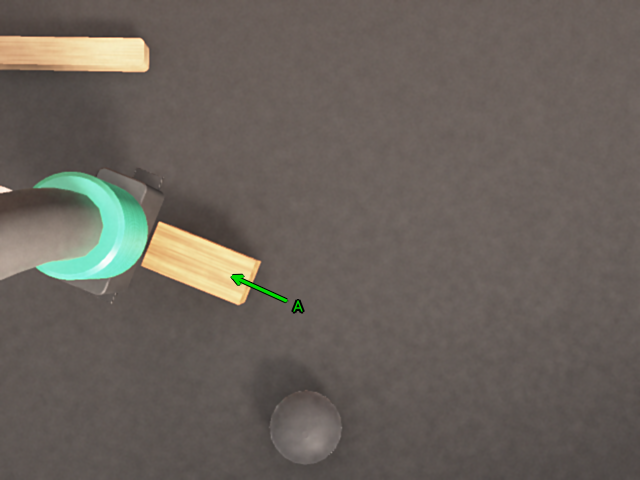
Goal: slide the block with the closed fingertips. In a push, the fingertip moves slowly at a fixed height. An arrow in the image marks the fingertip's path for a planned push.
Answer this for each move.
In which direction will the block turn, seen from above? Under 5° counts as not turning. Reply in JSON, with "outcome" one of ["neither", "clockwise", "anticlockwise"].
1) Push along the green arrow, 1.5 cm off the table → {"outcome": "neither"}
